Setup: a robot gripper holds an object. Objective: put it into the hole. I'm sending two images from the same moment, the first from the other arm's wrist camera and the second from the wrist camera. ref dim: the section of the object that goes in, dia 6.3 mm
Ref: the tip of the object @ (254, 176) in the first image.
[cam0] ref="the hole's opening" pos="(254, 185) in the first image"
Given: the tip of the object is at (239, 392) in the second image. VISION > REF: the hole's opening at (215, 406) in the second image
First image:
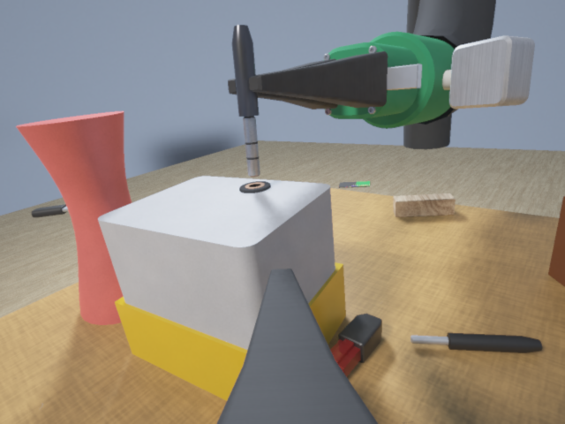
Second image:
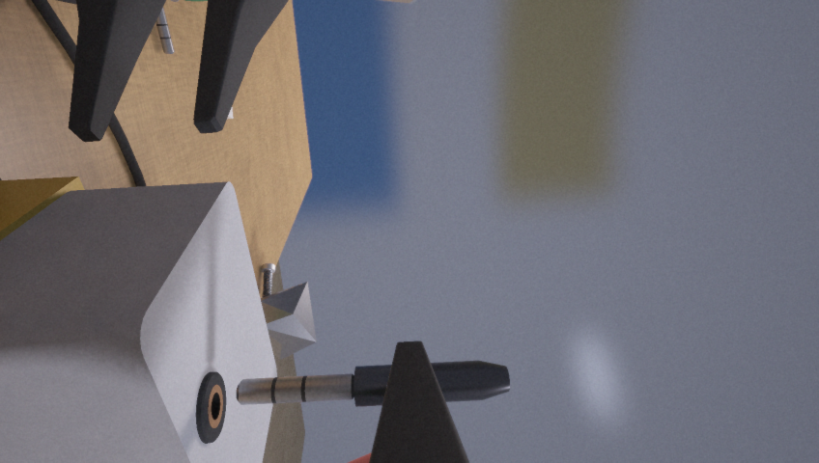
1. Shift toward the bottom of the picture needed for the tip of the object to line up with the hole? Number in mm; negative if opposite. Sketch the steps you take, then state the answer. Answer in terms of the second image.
Tip at (239, 392), hole at (215, 406)
Gap along the axis ≈ 5.8 mm
Pushed straight in, it lands at (215, 394)
Its miss has a component of 11.7 px toward the top of the picture
Scale that way ≈ 4.19 px/mm
Offset = 11.7 / 4.19 = 2.8 mm
Final answer: 2.8

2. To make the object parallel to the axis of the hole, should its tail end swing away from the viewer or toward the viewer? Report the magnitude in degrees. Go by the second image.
Away, 3°
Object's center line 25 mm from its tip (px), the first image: (249, 126)
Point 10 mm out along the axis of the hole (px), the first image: (252, 167)
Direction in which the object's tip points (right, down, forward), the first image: [0.06, 0.95, 0.31]
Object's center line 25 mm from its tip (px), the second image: (336, 387)
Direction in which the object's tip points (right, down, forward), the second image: [-1.00, 0.04, -0.03]
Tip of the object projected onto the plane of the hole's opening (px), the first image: (256, 186)

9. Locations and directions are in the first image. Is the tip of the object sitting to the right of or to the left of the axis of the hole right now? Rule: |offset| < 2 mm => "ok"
ok
